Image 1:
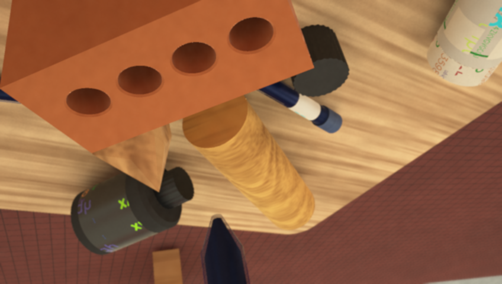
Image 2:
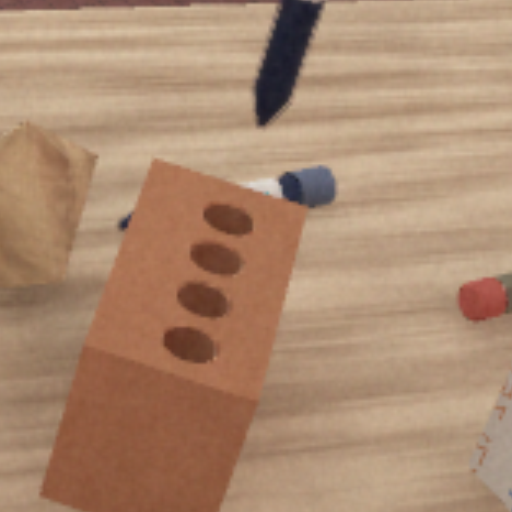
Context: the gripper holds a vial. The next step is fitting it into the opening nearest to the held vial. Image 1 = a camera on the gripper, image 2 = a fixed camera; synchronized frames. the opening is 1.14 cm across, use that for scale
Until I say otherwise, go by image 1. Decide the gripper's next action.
It's lined up and straight, so guide it straight in.
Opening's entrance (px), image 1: [194, 59]
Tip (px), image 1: [216, 216]
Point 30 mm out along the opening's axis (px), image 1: [210, 159]
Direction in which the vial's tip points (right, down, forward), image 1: [-0.18, -0.82, 0.54]
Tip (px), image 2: [260, 126]
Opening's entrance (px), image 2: [204, 298]
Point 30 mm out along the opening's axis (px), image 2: [242, 183]
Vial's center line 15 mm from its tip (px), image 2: [281, 63]
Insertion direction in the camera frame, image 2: [-0.18, 0.79, 0.58]
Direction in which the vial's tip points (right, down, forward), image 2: [-0.18, 0.79, 0.58]
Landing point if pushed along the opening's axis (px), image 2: [204, 297]
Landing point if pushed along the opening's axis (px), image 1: [192, 61]
